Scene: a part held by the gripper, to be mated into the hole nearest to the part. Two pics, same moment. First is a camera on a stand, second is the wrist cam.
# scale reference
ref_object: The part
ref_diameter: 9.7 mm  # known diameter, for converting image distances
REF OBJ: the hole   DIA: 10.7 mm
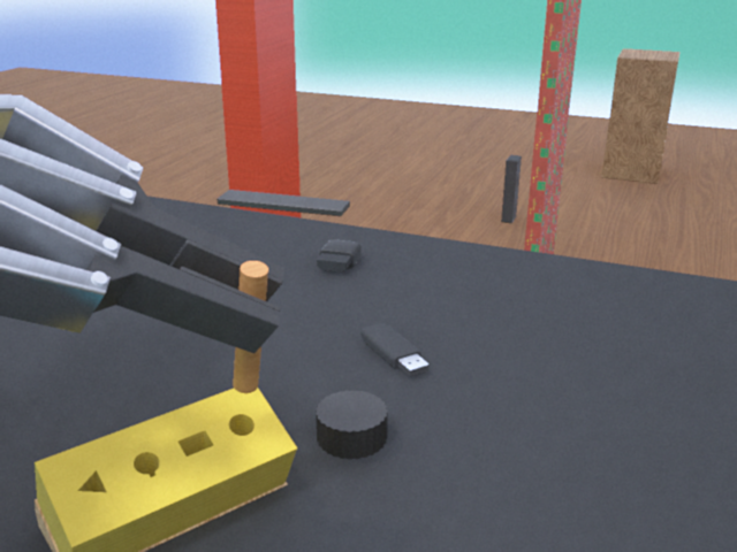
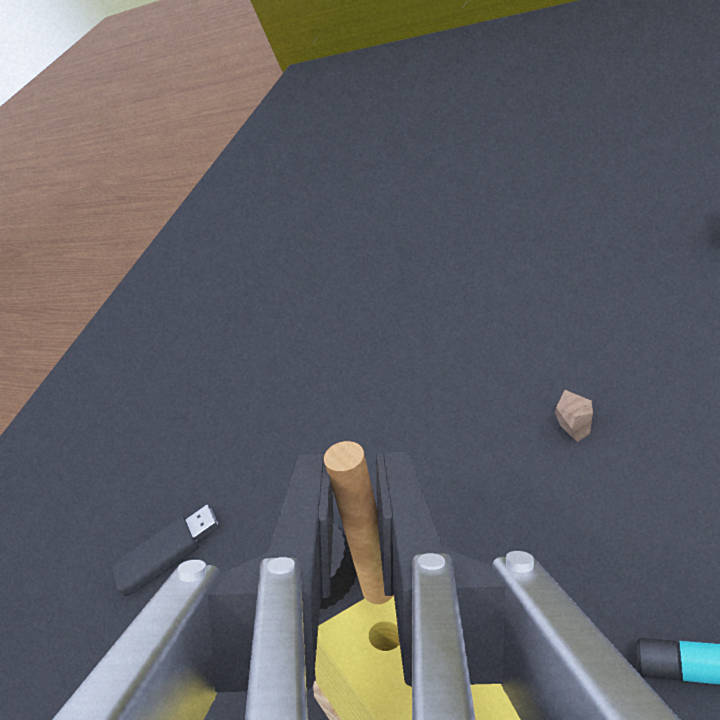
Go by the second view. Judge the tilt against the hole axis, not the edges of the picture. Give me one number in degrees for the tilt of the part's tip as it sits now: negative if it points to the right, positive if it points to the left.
-9°
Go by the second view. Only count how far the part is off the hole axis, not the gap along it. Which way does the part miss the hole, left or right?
left
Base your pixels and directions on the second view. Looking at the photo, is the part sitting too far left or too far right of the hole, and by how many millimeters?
Too far left, 1.9 mm
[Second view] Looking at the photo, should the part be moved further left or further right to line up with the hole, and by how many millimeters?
Further right, 1.9 mm
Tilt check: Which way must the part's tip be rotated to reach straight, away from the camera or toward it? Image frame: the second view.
The tip must be rotated 6° toward the camera.
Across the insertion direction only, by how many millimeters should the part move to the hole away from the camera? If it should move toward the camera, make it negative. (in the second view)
+2.1 mm
